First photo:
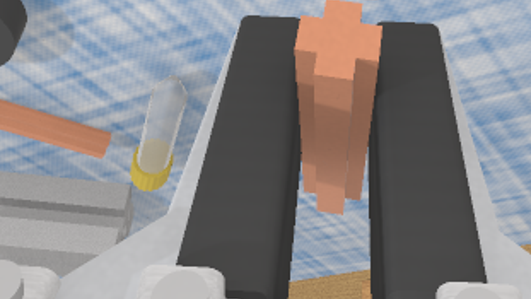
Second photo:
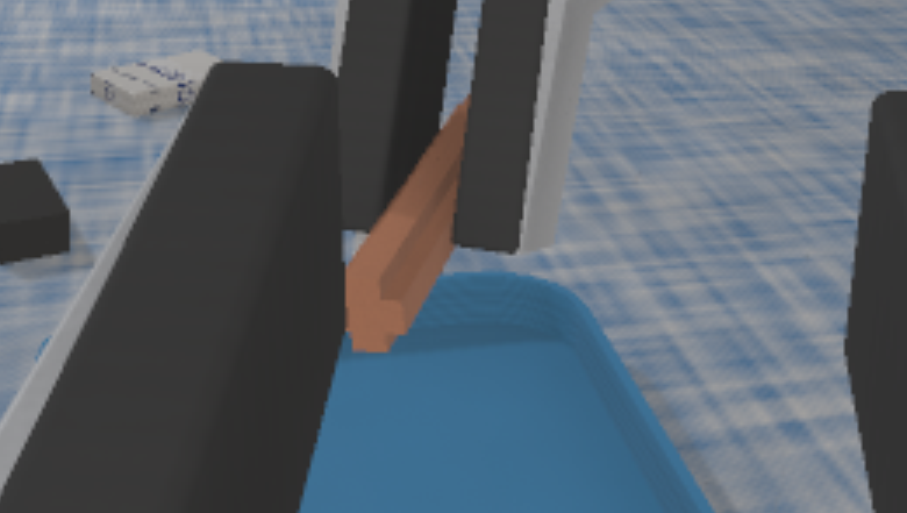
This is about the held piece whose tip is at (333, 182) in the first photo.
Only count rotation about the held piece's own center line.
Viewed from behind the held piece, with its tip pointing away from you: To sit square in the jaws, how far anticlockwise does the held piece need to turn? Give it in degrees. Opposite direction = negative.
+6
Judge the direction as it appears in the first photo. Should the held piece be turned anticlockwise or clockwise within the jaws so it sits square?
Anticlockwise
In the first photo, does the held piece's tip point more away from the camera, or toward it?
Away
